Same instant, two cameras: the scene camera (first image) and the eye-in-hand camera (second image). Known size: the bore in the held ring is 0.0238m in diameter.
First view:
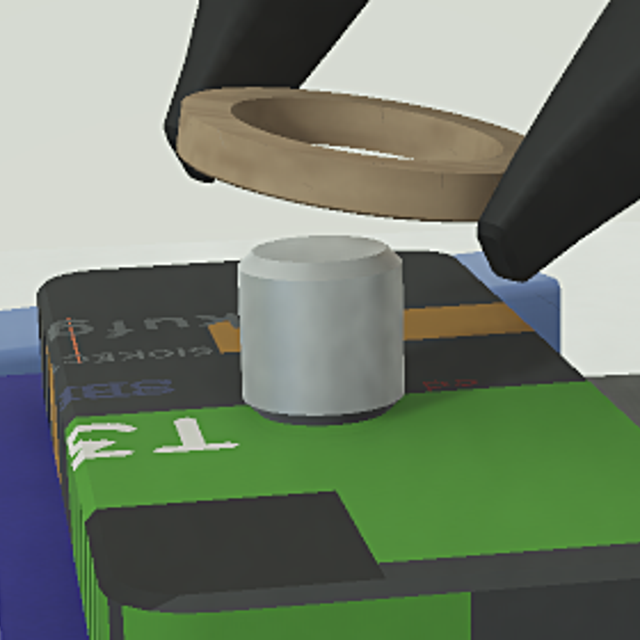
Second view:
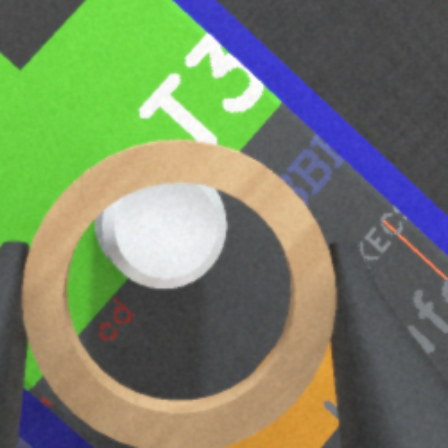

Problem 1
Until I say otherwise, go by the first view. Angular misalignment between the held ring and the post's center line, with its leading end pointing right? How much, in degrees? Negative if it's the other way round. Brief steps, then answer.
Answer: Leading end at (359, 175)
10 mm back along its center line: (377, 59)
If it were straight, that would be at (357, 58)
The difference has a component of 20.3 px right
At about 11.73 px/mm, that's 20.3 / 11.73 = 1.7 mm
Its back end leans asin(1.7 / 10) = 10° that way, so its leading end points left
Answer: -10
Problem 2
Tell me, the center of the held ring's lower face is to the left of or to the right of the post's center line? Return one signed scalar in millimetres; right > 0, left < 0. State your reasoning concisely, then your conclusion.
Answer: Leading end at (359, 175), post at (319, 248)
Gap along the axis ≈ 5.2 mm
Pushed straight on, it lands at (360, 234)
Its miss has a component of 41.9 px right
Scale that way ≈ 11.56 px/mm
Offset = 41.9 / 11.56 = 3.6 mm
Answer: 3.6
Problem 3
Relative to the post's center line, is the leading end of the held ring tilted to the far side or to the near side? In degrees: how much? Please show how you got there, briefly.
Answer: If it were straight, the held ring would be seen about 80° from end-on
It's seen about 79° from end-on
Its back end leans 80 - 79 = 1° to the near side, so its leading end points to the far side
Answer: 1 deg to the far side
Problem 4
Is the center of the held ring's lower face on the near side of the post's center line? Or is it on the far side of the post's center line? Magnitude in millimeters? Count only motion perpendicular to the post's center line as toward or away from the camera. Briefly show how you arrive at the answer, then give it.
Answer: Leading end at (359, 175), post at (319, 248)
Gap along the axis ≈ 5.2 mm
Pushed straight on, it lands at (360, 234)
Its miss has a component of 12.4 px to the far side
Scale that way ≈ 2.28 px/mm
Offset = 12.4 / 2.28 = 5.4 mm
Answer: 5.4 mm to the far side
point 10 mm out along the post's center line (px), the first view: (316, 130)
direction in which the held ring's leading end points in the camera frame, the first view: [-0.13, 0.92, 0.37]
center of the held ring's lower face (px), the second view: (179, 290)
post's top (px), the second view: (166, 226)
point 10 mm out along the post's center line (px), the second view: (180, 231)
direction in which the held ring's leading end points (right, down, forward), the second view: [0.00, -0.04, 1.00]
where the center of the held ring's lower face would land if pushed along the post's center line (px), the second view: (171, 285)
